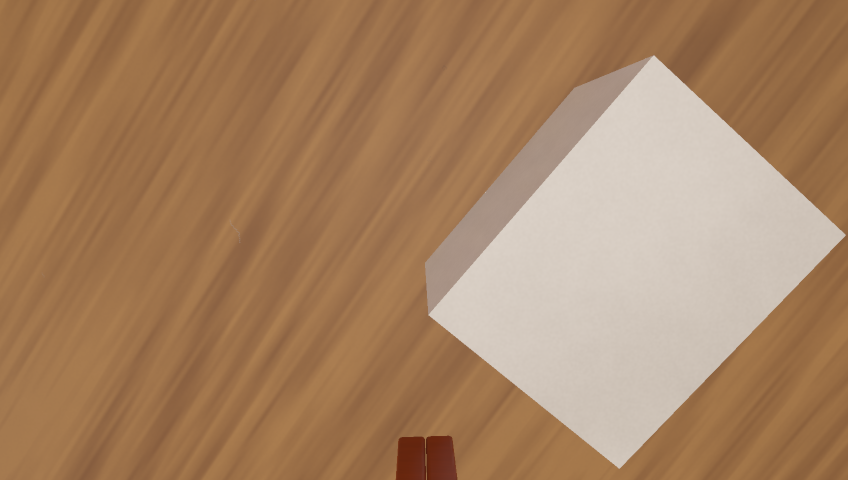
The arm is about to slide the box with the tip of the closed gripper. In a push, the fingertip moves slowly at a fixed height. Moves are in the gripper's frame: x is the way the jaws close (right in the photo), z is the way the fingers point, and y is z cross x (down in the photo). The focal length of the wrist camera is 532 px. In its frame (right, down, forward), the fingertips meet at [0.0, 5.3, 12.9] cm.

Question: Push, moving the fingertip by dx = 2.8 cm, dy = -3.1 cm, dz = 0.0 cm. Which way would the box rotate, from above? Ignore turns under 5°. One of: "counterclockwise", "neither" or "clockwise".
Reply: neither

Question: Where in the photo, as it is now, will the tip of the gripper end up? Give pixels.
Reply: [543, 334]
